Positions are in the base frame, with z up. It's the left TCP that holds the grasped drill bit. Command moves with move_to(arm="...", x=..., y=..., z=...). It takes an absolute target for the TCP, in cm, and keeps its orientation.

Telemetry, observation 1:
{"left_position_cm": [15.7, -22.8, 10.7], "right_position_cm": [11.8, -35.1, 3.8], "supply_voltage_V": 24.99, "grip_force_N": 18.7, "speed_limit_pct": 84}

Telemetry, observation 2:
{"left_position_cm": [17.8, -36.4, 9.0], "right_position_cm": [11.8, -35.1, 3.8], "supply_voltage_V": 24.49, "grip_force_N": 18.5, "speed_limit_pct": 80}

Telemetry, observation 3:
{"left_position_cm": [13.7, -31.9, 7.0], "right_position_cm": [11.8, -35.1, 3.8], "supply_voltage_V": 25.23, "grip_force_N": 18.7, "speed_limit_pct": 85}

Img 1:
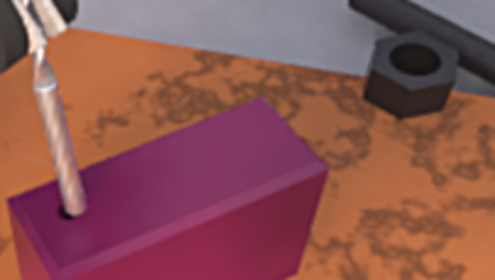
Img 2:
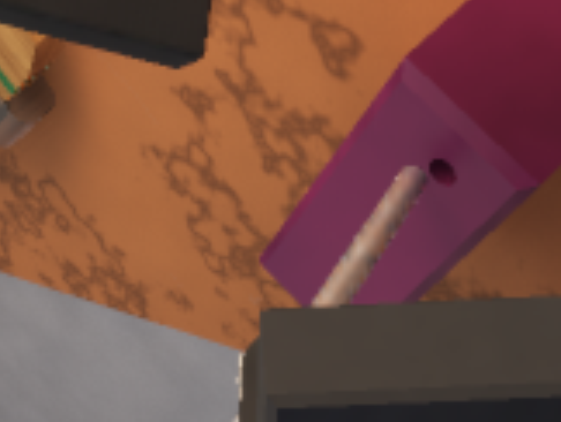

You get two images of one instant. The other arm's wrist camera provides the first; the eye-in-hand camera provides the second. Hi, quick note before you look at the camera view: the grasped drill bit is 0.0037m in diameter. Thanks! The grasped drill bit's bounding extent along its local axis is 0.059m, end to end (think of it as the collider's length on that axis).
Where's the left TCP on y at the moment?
-31.9
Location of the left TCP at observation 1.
[15.7, -22.8, 10.7]
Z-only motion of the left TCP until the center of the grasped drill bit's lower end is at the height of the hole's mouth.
move_to(arm="left", x=13.7, y=-31.9, z=6.8)
